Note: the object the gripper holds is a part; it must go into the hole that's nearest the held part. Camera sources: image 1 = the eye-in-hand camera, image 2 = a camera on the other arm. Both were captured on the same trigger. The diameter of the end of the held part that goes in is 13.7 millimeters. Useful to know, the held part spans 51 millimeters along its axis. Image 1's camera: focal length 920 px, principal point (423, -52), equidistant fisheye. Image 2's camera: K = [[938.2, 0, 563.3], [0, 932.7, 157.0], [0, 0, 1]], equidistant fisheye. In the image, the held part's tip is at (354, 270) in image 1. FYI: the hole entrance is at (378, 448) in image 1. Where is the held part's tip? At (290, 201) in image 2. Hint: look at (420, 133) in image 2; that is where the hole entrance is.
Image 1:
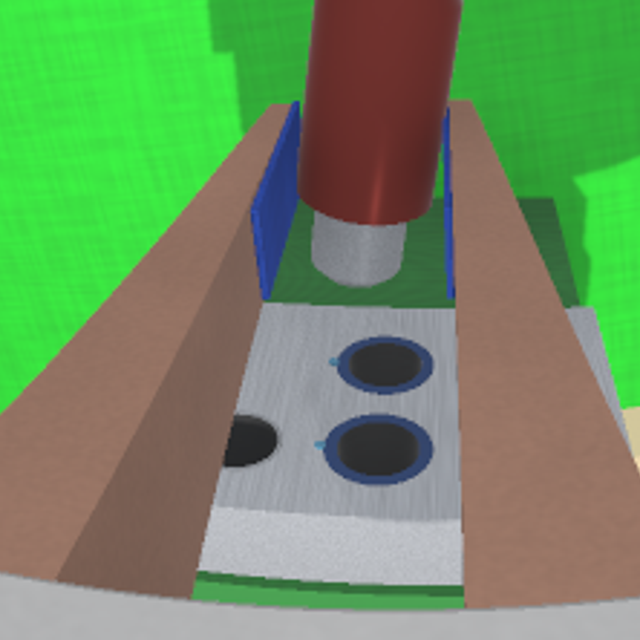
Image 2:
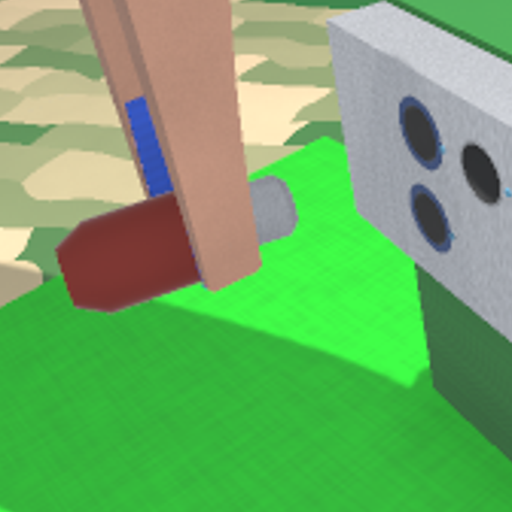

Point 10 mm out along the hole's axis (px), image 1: (377, 405)
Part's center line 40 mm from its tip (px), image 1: (385, 23)
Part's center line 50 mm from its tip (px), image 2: (71, 275)
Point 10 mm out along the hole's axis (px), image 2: (383, 148)
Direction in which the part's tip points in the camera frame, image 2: [0.84, -0.30, 0.46]
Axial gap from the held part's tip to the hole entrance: 36.1 mm
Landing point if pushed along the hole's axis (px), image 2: (428, 144)
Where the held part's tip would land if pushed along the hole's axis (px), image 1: (359, 441)

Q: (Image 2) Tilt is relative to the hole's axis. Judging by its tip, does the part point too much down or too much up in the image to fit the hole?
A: down

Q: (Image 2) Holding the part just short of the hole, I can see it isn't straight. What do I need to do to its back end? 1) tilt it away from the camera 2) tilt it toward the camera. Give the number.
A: 2

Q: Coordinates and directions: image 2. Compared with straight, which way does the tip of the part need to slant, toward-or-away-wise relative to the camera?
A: Away from the camera

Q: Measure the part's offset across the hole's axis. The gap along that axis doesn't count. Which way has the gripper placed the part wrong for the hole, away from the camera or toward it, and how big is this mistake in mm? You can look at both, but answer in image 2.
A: Toward the camera, 1.9 mm.

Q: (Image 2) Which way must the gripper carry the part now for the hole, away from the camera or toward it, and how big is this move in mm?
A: Away from the camera, 1.9 mm.

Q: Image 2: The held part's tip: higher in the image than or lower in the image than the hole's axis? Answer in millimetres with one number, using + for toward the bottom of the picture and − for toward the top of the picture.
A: 3.1
